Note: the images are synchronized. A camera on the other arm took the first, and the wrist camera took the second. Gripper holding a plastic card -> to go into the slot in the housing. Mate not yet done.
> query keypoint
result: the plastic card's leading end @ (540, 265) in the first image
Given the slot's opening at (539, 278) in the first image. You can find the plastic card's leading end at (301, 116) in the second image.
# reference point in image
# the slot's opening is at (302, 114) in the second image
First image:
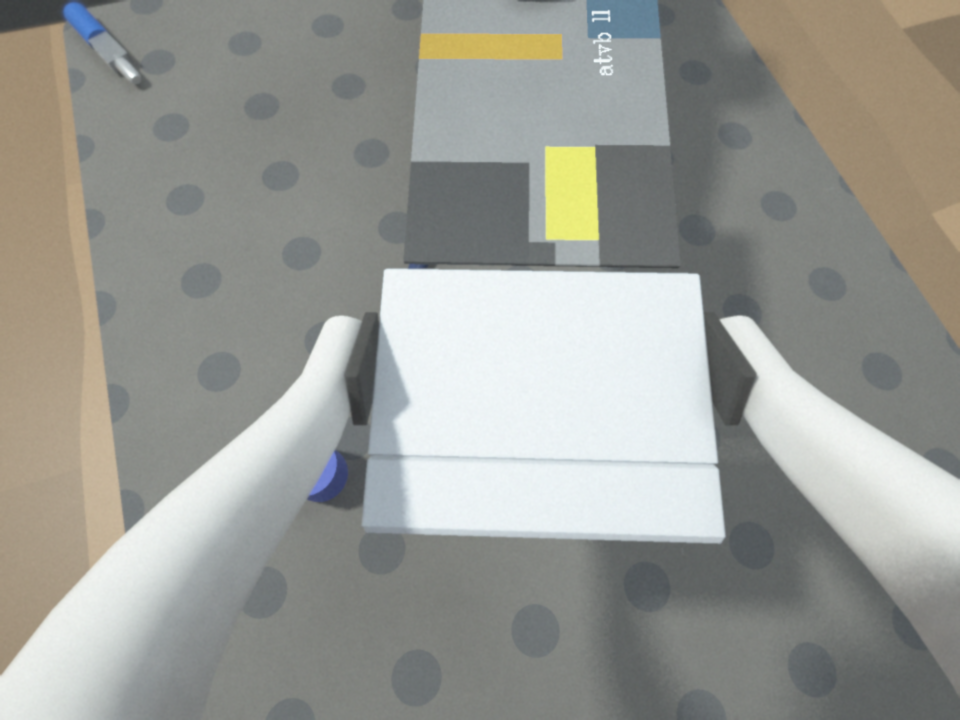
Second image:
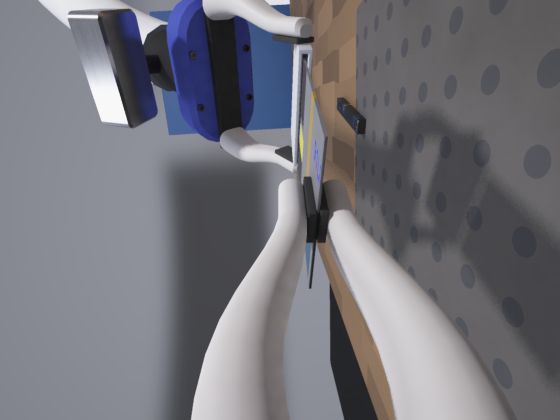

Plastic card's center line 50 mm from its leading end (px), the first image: (539, 62)
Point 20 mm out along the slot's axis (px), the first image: (538, 190)
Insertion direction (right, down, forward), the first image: [-0.03, 0.95, -0.30]
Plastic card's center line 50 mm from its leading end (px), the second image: (307, 164)
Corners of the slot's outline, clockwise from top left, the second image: (302, 54), (308, 54), (301, 163), (297, 163)
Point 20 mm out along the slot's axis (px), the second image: (304, 130)
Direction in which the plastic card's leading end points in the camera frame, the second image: [0.00, -0.60, 0.80]
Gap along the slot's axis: 2.4 mm
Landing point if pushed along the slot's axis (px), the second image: (300, 114)
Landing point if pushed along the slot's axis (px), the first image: (540, 276)
